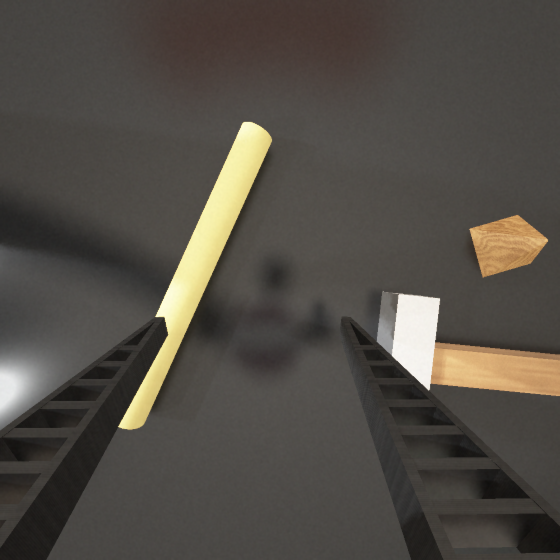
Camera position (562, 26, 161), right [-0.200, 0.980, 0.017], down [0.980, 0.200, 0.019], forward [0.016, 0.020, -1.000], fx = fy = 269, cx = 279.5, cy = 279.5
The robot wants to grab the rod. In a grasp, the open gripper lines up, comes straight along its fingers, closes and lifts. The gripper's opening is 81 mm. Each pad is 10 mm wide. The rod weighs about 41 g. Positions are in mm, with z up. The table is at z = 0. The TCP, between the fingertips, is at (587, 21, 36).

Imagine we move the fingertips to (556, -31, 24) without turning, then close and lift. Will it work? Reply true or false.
false

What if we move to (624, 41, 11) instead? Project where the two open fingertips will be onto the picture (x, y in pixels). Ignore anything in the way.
(208, 387) and (352, 387)

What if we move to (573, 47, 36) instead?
(229, 306) and (401, 306)

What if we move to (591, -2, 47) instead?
(100, 328) and (292, 328)

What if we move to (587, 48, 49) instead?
(218, 344) and (411, 344)

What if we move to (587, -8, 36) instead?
(104, 313) and (279, 313)

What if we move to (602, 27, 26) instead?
(181, 352) and (341, 352)
